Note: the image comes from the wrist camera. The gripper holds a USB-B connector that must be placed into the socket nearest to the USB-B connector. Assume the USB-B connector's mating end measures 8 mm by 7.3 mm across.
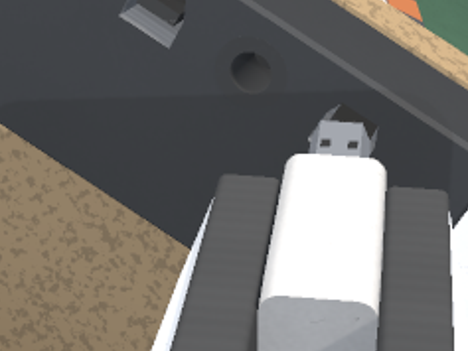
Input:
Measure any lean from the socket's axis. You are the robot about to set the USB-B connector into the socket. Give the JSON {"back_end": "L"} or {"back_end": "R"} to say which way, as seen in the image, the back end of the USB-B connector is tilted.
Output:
{"back_end": "R"}
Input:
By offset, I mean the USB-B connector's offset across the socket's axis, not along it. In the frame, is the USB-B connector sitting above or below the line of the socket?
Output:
Above
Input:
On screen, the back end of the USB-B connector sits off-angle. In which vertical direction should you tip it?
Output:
Up
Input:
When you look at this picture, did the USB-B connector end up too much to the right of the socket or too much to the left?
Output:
right
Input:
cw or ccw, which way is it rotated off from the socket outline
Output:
ccw
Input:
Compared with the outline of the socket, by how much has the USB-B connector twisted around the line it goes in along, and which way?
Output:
Anticlockwise, 26.7°.
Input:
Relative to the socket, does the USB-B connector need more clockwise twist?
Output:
Yes.
